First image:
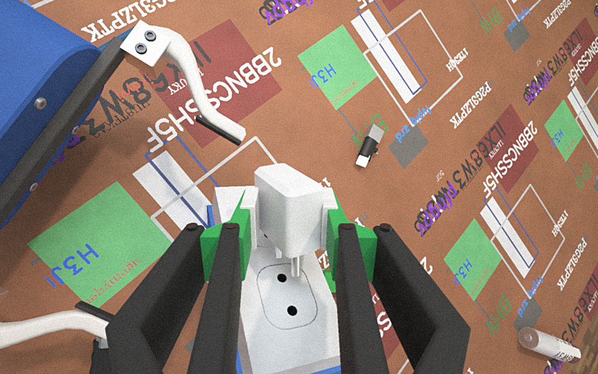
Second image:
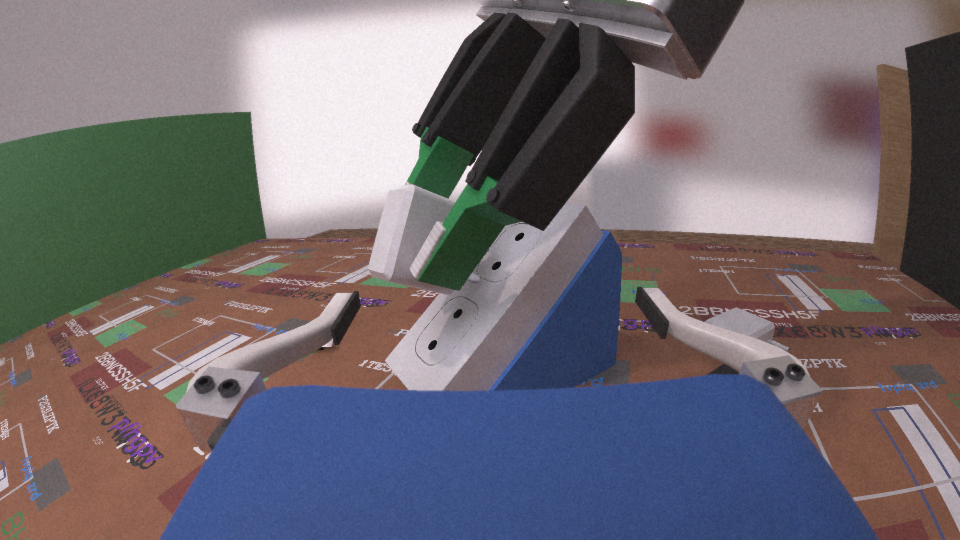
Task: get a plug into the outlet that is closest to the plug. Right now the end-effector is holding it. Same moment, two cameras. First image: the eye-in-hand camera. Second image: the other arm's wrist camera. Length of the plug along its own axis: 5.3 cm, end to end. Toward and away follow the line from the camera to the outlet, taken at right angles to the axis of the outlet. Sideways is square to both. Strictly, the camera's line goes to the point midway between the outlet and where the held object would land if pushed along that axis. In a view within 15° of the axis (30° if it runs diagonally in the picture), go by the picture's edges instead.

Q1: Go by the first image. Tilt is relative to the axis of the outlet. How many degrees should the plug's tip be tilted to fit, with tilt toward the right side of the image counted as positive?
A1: -20°

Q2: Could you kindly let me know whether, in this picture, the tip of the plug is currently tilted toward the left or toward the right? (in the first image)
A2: The tip is tilted toward the right.

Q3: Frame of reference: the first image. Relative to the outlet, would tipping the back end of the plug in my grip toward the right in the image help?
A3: Yes

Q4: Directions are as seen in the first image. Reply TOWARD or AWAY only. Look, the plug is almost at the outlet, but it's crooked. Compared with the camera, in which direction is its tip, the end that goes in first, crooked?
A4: TOWARD

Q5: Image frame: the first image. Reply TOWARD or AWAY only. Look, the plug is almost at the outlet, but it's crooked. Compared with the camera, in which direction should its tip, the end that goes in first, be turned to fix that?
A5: AWAY

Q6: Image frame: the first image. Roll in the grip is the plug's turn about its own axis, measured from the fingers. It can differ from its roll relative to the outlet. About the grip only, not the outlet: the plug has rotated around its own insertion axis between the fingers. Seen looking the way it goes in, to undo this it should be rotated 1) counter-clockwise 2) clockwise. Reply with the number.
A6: 2

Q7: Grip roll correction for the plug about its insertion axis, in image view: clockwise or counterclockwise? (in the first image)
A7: clockwise

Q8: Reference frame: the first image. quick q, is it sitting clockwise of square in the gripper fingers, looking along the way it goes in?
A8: no

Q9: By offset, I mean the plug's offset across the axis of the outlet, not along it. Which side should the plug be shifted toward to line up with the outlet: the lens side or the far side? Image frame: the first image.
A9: the lens side

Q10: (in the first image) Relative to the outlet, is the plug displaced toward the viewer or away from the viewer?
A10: Away from the viewer

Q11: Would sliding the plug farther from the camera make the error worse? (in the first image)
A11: Yes

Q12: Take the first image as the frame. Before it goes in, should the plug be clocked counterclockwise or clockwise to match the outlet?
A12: clockwise

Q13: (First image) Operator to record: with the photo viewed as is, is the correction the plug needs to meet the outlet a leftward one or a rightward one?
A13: Rightward

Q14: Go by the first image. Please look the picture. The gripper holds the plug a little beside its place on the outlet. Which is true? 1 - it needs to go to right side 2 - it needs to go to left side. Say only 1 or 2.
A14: 1

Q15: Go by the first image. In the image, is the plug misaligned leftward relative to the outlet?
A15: Yes
